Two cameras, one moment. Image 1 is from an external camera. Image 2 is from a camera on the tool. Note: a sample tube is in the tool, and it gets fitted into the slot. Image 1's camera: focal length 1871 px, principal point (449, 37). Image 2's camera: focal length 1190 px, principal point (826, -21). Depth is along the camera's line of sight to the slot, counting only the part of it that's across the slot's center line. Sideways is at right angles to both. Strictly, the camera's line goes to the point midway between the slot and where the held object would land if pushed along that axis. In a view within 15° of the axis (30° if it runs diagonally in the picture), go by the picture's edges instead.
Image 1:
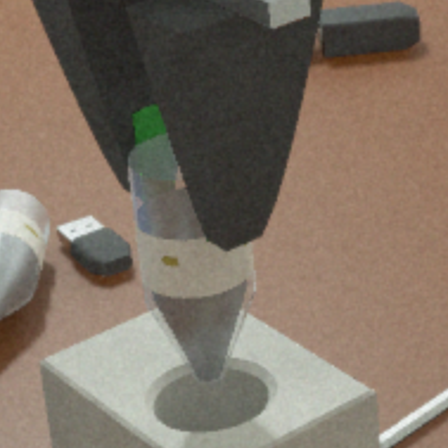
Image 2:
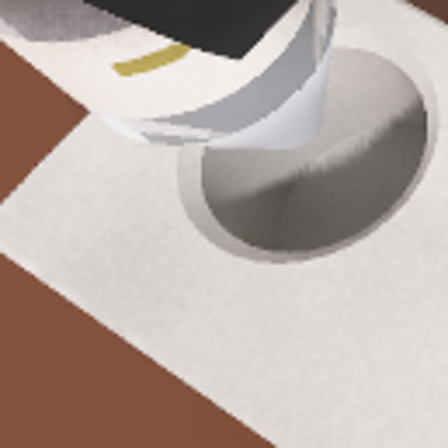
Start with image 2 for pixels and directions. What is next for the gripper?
It's lined up and straight, so slide it straight in.
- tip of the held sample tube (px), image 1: (209, 377)
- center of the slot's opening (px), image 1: (210, 393)
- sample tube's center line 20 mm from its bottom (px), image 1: (201, 298)
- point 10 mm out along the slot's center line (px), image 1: (206, 354)
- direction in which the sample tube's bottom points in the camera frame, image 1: [0.04, 0.92, 0.39]
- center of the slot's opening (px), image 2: (309, 138)
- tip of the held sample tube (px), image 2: (295, 124)
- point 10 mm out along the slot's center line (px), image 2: (274, 100)
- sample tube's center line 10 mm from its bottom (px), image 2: (258, 83)
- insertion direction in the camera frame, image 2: [0.00, 0.52, 0.85]
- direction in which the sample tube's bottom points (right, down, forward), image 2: [0.00, 0.52, 0.85]
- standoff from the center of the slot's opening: 4.0 mm
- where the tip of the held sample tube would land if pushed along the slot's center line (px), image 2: (308, 138)
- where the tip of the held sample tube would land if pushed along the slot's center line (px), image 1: (211, 393)
